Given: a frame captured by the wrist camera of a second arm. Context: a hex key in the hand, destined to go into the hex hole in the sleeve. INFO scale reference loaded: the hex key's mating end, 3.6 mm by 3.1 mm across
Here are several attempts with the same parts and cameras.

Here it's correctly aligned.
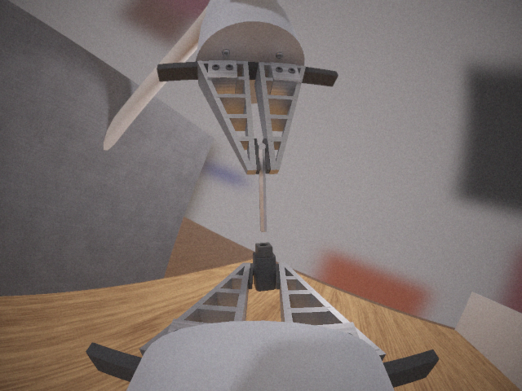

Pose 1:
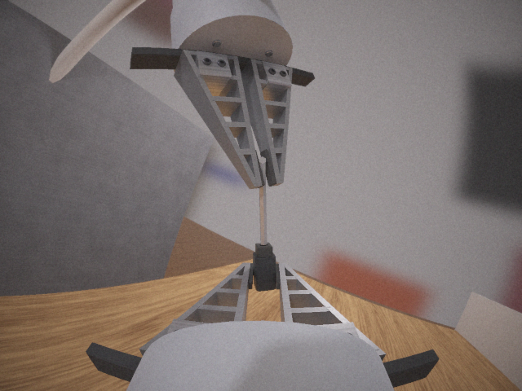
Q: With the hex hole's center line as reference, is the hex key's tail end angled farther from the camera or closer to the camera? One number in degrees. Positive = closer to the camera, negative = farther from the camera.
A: 0

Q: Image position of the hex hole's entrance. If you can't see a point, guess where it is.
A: (263, 244)

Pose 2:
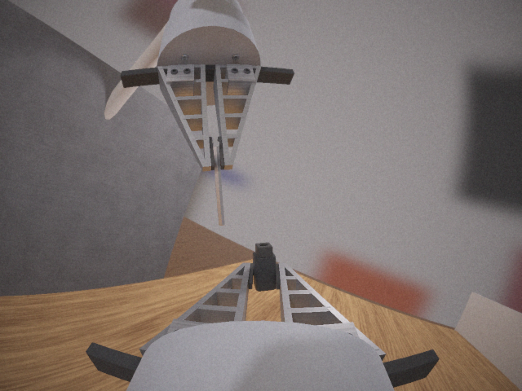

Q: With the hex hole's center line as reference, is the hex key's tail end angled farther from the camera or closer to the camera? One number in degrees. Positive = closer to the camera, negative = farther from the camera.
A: -1

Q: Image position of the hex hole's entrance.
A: (263, 244)

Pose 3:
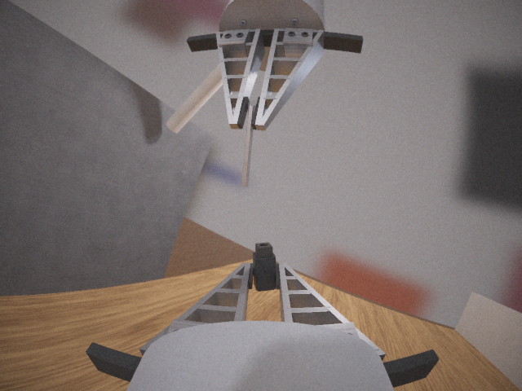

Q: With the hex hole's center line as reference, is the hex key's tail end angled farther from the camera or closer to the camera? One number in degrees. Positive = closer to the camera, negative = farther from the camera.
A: 4

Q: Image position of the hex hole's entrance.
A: (263, 244)

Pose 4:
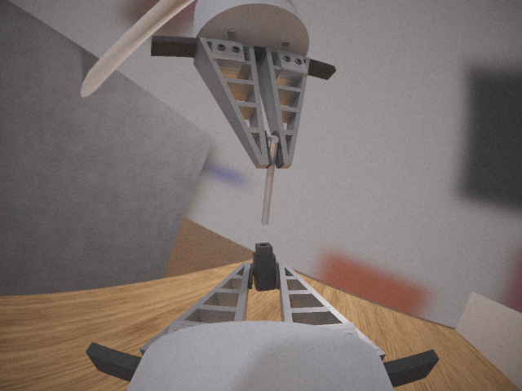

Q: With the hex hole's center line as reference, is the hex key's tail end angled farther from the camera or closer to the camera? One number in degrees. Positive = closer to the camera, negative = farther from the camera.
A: 11

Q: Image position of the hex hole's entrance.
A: (263, 244)

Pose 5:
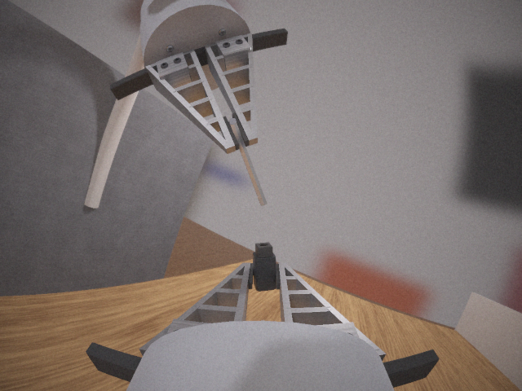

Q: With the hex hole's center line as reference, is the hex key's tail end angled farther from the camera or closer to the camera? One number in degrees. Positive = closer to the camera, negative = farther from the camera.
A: 4

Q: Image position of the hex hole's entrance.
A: (263, 244)
